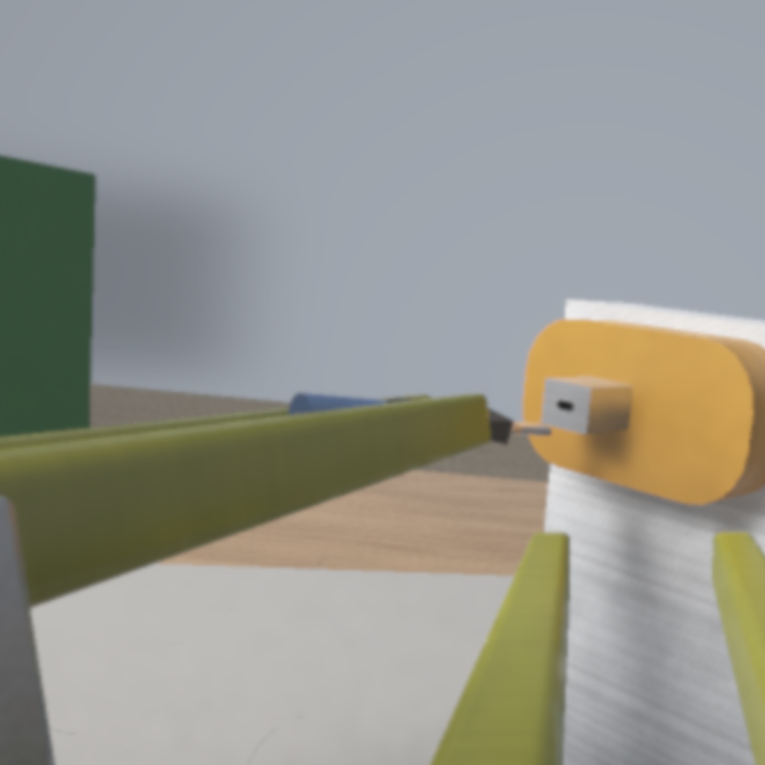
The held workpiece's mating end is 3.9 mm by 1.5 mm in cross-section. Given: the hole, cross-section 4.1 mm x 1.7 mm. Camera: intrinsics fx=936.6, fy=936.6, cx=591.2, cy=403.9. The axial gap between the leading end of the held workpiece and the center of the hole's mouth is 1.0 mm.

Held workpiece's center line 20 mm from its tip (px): (457, 423)
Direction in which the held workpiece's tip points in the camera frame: [0.68, 0.07, 0.73]
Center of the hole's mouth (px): (565, 405)
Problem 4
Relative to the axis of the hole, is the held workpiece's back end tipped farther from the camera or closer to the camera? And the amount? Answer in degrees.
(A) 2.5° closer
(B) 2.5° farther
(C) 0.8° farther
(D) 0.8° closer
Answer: B
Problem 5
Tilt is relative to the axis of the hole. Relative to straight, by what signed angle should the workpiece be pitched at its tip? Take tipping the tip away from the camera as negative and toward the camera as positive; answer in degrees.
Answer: -2.5°
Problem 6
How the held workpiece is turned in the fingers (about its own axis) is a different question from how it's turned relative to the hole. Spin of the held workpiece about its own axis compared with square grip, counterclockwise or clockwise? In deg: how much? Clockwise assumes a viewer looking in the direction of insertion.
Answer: Unclear from this view: somewhere between 27.0° clockwise and 6.0° counterclockwise. A closer look or another angle would help.
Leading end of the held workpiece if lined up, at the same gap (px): (561, 406)
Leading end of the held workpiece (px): (544, 429)
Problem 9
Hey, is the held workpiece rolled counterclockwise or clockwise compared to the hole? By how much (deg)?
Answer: Can't tell exactly from this view: somewhere between 27.0° clockwise and 6.0° counterclockwise. A closer look or another angle would help.
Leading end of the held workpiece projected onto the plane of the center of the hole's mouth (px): (548, 429)
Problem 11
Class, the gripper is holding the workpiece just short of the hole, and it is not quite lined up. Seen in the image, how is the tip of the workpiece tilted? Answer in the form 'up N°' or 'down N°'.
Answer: down 6.7°
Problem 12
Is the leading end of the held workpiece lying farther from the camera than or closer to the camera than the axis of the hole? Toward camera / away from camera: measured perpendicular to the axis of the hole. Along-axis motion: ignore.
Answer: Farther
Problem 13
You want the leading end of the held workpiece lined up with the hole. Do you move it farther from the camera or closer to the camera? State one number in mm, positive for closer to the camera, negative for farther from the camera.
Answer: 4.5
